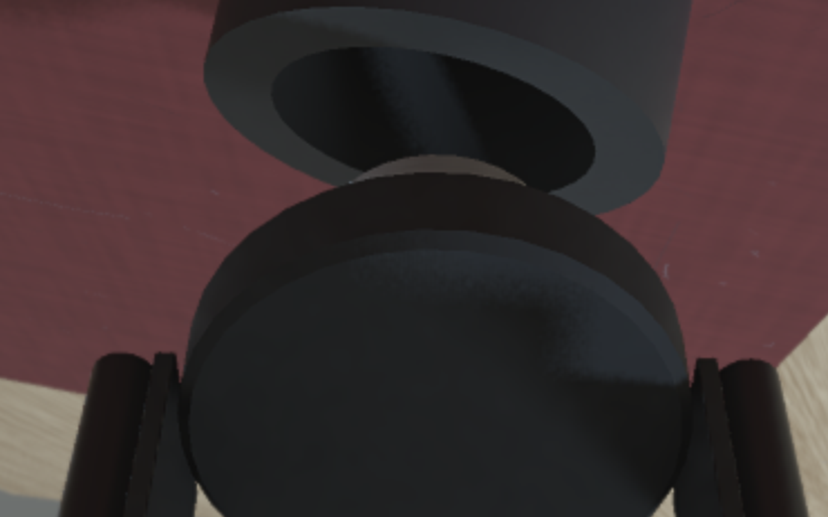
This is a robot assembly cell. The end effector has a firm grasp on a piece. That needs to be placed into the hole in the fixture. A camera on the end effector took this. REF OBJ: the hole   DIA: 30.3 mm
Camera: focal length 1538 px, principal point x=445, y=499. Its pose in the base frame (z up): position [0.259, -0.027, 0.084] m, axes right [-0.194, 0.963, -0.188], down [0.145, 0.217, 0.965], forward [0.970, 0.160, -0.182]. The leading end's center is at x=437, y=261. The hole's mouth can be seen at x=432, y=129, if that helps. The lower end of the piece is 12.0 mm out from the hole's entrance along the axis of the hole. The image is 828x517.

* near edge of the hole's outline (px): x=446, y=55
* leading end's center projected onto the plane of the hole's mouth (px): x=462, y=139
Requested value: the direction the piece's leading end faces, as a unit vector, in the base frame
[0.56, -0.05, -0.83]
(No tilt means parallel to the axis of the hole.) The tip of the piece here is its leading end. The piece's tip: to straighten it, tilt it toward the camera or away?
Toward, by 33°.
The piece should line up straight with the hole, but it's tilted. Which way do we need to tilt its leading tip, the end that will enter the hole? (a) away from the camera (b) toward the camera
b
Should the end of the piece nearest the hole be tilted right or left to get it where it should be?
right
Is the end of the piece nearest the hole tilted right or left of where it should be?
left
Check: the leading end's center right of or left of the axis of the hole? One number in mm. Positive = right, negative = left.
2.8
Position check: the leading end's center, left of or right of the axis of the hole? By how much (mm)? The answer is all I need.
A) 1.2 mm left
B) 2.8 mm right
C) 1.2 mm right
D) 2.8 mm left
B
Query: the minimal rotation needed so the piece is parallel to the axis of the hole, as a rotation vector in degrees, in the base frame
[3, 34, 0]
